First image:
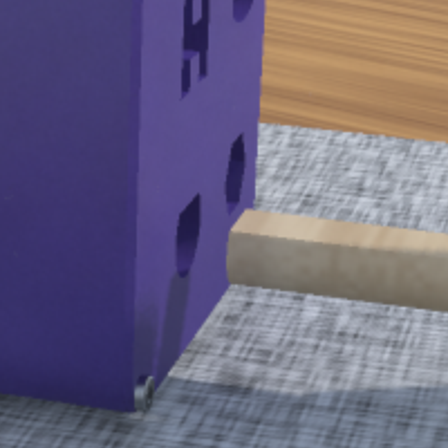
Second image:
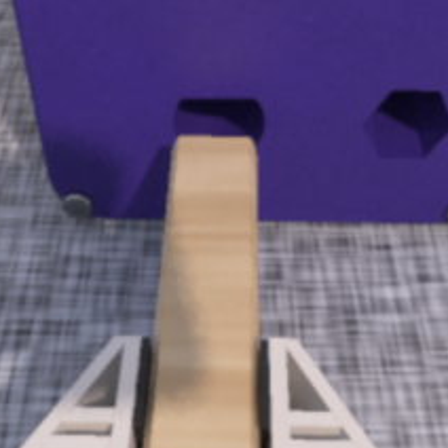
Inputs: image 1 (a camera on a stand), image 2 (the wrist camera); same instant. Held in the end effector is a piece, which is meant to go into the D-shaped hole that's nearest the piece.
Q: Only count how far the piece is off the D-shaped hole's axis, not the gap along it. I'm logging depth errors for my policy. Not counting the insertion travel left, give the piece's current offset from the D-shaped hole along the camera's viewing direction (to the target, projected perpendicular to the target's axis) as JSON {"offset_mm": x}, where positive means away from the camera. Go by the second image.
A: {"offset_mm": 0.7}
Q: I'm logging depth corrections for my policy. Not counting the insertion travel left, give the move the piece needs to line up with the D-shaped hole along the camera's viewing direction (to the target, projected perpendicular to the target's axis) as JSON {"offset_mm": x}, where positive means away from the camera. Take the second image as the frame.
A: {"offset_mm": -0.7}
